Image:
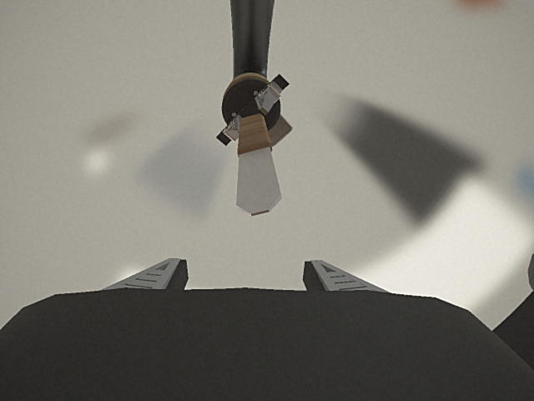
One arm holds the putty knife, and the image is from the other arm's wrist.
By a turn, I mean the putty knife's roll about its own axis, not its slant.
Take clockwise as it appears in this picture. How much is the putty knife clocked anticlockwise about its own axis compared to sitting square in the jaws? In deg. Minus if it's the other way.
-30.7
